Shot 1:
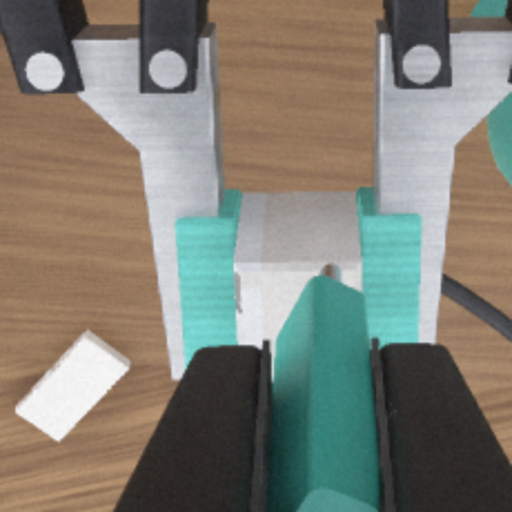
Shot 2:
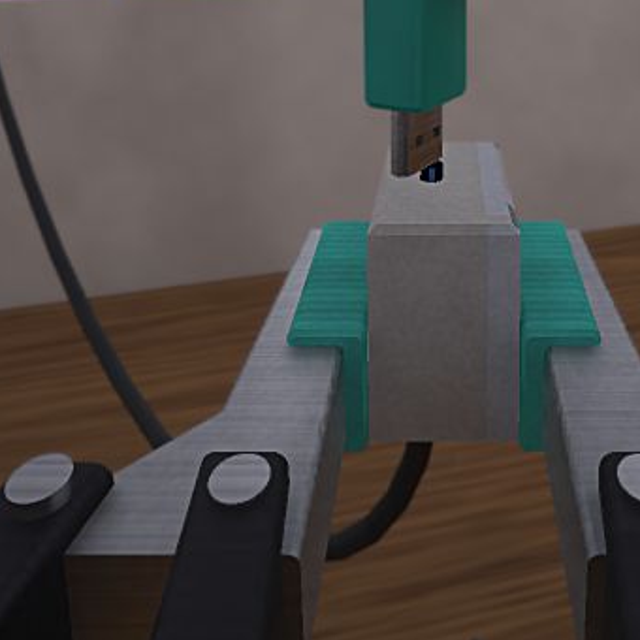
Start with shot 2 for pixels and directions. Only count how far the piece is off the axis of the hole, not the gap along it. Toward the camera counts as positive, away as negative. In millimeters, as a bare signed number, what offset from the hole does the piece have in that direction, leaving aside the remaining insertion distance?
16.9
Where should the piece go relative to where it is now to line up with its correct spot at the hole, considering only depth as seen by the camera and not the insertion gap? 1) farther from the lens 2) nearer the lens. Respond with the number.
1
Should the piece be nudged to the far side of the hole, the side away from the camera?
Yes
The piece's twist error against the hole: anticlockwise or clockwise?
The twist error is clockwise.
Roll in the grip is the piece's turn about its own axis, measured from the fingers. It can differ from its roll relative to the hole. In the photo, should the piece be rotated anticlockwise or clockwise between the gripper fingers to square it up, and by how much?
It should be rotated 28° anticlockwise between the fingers.
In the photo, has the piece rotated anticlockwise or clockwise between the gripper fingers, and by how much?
It has rotated 28° clockwise between the fingers.
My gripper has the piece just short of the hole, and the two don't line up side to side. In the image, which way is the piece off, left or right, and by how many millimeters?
Left, 1.6 mm
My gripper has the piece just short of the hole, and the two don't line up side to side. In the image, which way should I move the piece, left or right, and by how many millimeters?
Right, 1.6 mm
